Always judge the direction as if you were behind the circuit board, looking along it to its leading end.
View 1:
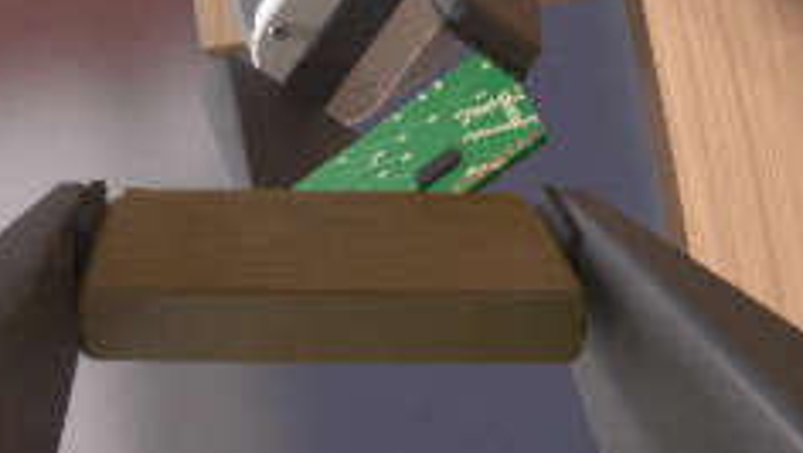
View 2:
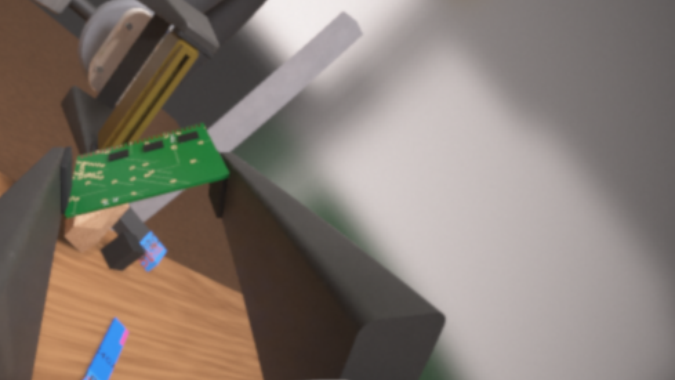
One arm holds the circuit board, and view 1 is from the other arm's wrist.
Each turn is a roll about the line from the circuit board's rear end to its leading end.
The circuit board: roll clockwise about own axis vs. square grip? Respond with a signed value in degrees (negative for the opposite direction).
-17
